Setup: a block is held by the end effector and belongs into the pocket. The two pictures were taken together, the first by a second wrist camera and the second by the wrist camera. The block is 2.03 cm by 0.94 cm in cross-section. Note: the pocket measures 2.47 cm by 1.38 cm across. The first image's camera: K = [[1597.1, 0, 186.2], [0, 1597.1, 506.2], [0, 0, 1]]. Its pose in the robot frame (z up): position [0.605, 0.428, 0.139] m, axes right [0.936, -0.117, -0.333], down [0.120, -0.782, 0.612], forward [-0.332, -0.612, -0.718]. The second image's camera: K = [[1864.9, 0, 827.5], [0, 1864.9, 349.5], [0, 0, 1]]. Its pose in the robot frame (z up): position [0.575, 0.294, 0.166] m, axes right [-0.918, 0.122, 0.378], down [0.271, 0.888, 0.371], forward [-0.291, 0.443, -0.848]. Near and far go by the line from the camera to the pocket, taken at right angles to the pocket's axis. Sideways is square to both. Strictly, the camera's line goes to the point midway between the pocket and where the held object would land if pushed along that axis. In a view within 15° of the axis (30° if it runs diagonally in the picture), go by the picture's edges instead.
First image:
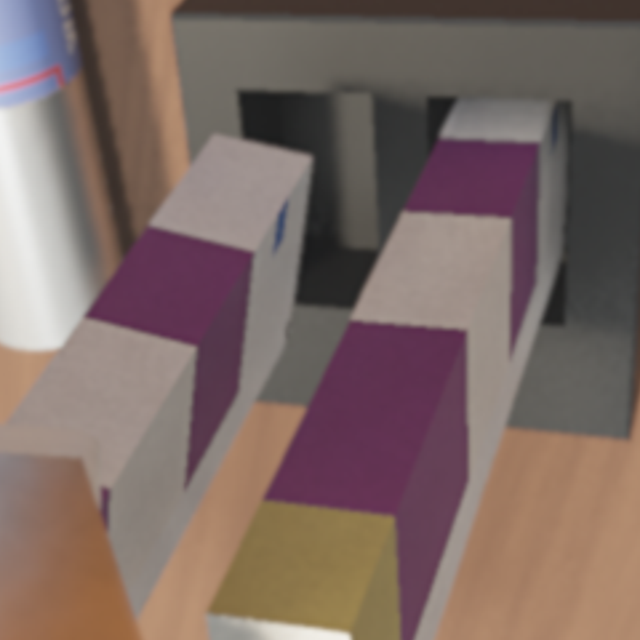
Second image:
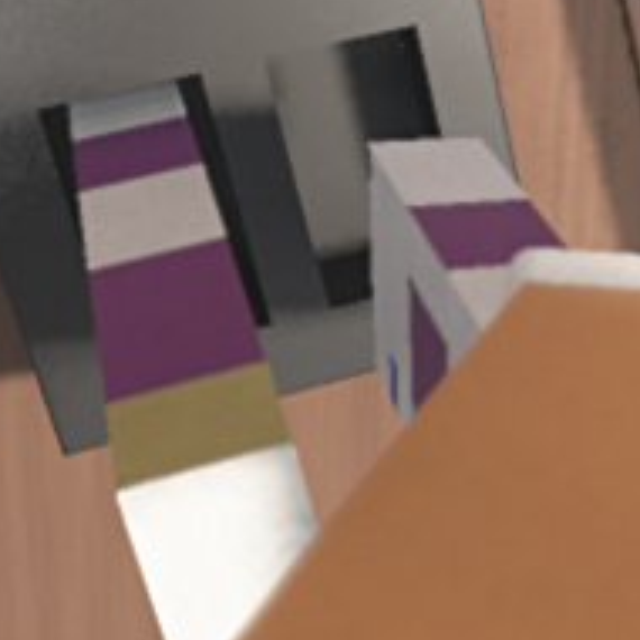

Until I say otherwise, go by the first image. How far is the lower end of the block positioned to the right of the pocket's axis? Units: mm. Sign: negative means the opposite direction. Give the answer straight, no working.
-3.1
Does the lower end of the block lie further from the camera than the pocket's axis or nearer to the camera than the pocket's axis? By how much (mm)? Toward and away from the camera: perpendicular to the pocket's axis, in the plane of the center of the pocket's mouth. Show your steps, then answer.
The first image: tip at (252, 240), pocket at (311, 204)
The second image: tip at (427, 253), pocket at (372, 169)
Let g be the gap along the axis, d the offset away from the first image's camera, and s the offset to the right in the first image
s ≈ -3.1 mm
In the first image it looks 5.7 mm out along the axis: 0.54 g + 0.84 d + 0.01 s = 5.7
In the second image it looks 8.4 mm out along the axis: 0.33 g - 0.64 d - 0.7 s = 8.4
Solving: g = 14.3 mm, d = -2.4 mm
Answer: 2.4 mm nearer
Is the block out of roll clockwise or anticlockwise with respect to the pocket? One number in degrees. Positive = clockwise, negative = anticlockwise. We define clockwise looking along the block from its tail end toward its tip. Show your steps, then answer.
Across its tip, its midline runs from (205, 229) to (299, 252)
Matched to the pocket, that would run from (206, 237) to (299, 243)
So it's rolled about 11° clockwise
Answer: 11
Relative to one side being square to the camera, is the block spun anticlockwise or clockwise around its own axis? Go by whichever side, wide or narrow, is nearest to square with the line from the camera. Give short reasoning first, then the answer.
Across its tip, its midline runs from (205, 229) to (299, 252)
Square to the camera, that would run from (210, 214) to (294, 266)
So it's rolled about 22° anticlockwise
Answer: anticlockwise
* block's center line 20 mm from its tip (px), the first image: (182, 354)
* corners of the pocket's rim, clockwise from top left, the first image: (236, 88), (371, 93), (381, 312), (258, 302)
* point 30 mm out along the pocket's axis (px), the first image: (218, 364)
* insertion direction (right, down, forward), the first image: [0.33, -0.61, 0.72]
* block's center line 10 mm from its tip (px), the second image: (450, 293)
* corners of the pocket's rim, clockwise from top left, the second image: (263, 58), (416, 23), (473, 272), (330, 310)
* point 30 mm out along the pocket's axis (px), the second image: (438, 280)
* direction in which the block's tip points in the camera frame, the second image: [-0.38, -0.37, 0.85]
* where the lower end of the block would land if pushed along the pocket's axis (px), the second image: (396, 202)
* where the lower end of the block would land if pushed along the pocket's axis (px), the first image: (295, 170)
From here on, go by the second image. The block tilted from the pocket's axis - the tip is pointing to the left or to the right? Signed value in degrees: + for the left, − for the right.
0
